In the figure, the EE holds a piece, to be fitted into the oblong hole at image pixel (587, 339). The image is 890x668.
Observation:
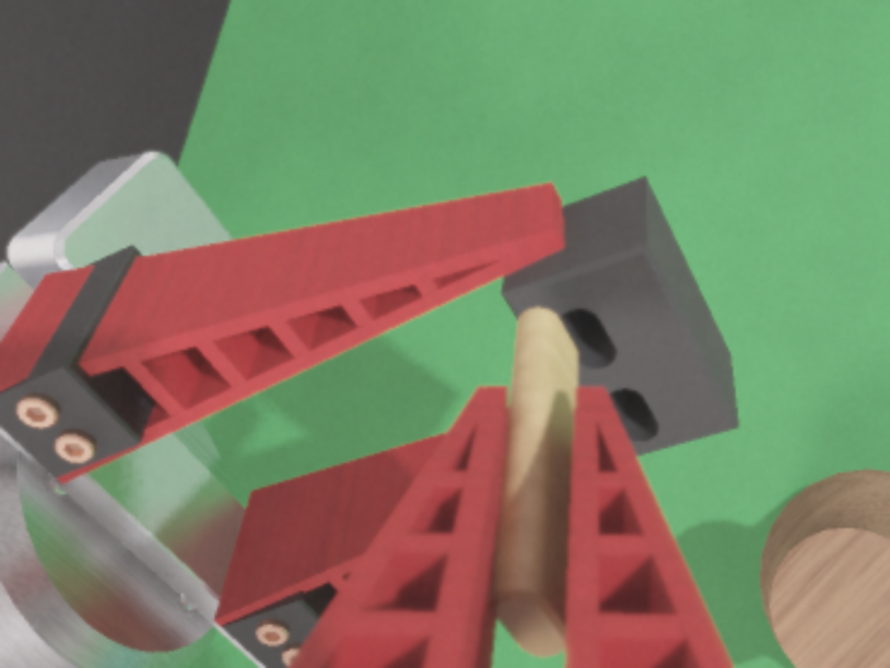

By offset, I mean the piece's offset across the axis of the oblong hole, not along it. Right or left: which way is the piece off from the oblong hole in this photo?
It's off to the left.
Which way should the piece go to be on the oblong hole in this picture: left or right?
right
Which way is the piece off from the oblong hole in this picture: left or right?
left
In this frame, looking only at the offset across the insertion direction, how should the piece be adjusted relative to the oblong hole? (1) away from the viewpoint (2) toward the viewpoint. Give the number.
1
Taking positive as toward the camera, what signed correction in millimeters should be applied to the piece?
-7.4 mm
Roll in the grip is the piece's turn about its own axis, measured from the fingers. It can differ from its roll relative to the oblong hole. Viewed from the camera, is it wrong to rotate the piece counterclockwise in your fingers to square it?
Yes
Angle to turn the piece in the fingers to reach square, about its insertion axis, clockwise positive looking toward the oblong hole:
+23°
